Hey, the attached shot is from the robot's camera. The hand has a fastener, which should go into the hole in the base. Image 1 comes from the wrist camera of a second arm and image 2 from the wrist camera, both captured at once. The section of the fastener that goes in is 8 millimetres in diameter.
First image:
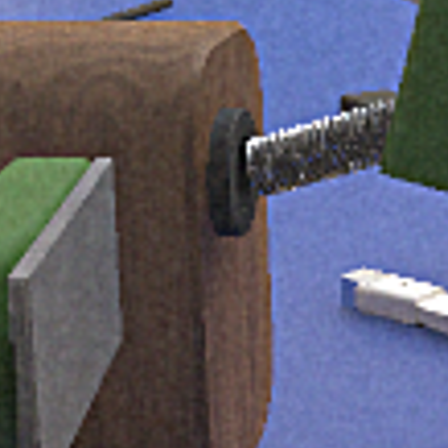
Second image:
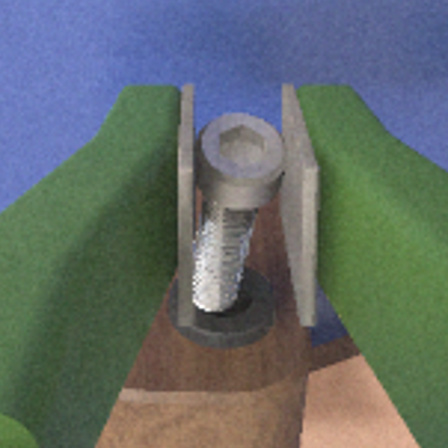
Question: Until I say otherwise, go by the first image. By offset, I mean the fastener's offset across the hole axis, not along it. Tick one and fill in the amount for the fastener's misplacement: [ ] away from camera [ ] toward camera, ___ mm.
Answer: Away from camera, 1.6 mm
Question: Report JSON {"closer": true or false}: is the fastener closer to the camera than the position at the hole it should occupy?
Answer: {"closer": false}
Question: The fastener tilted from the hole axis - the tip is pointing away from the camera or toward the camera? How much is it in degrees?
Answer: 8° away
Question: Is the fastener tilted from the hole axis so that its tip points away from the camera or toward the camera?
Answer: Away
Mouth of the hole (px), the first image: (245, 172)
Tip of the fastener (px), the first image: (257, 169)
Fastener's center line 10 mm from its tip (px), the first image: (326, 149)
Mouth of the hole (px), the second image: (222, 295)
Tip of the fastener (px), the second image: (212, 289)
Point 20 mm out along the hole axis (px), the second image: (228, 191)
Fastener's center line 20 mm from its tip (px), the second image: (228, 215)
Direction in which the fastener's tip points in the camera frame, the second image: [-0.11, 0.69, 0.71]
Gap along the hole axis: 1.2 mm
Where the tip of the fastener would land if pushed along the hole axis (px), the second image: (211, 295)
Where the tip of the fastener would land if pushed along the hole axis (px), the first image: (248, 168)
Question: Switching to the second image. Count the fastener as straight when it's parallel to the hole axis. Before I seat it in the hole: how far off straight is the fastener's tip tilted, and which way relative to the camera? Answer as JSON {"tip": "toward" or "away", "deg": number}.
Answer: {"tip": "away", "deg": 17}
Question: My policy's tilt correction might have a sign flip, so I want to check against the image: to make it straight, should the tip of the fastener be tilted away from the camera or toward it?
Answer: The tip should be tilted toward the camera.
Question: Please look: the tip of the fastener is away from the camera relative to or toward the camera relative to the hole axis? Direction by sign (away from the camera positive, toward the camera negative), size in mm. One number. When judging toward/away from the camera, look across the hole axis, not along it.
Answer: -0.1
